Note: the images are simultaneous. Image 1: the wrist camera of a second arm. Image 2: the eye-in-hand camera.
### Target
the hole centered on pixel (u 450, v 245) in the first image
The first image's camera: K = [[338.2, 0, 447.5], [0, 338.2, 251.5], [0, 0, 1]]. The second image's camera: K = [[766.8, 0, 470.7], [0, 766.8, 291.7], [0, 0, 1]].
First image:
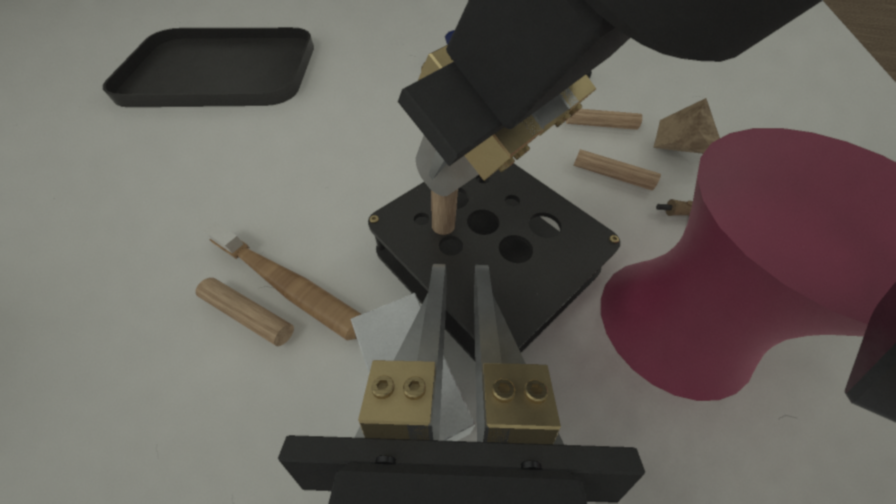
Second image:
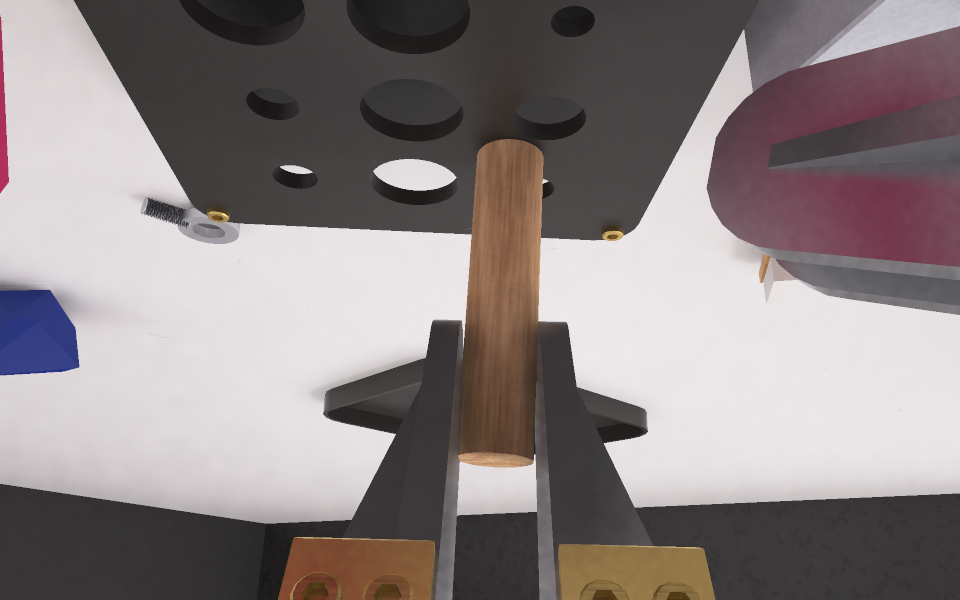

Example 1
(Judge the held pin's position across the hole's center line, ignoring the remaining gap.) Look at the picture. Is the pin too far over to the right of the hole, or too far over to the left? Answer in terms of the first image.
left

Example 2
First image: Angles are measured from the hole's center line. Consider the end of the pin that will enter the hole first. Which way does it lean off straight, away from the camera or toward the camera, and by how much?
Toward the camera, 2°

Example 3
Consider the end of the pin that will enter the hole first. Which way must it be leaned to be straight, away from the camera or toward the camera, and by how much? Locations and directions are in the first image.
Away from the camera, 2°

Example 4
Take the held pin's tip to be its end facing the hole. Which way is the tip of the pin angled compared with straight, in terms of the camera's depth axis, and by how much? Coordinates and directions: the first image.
Toward the camera, 2°

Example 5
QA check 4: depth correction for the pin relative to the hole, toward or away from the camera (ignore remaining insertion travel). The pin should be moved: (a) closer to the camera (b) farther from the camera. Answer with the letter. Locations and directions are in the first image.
a
